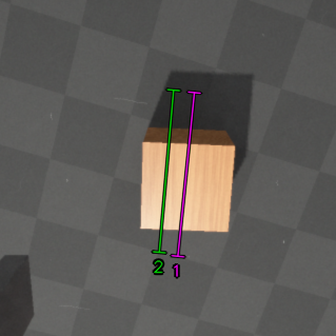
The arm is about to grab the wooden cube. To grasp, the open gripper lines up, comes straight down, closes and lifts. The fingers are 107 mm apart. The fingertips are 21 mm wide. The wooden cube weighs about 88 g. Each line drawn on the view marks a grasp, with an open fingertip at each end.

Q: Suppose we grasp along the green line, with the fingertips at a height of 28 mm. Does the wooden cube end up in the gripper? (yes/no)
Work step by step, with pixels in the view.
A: Open fingertips: [159, 252] and [173, 90]
Way in: clear.
The fingers overlap it by 25 mm from their tips.
Width at the pads: 53 mm
Once gripped, the pads press on it head-on.
Weight: about 88 g
Center of mass: [185, 176], 13 mm horizontally from the middle of where it's gripped
The pads can hold that.
Answer: yes
